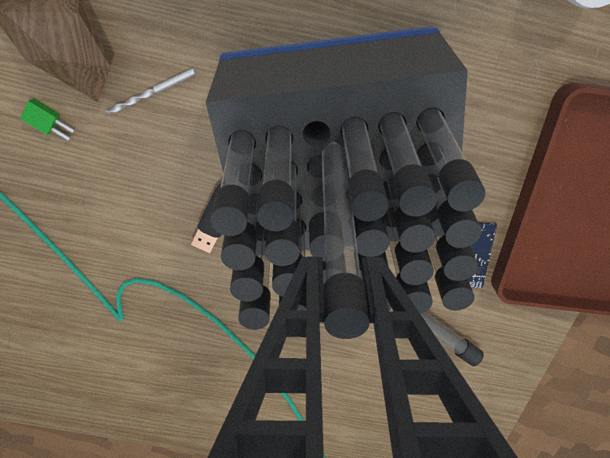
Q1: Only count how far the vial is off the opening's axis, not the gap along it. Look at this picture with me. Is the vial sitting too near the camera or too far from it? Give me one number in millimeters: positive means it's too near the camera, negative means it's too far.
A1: -5.4 mm

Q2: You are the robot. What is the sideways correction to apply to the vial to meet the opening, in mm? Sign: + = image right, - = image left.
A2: -6.4 mm
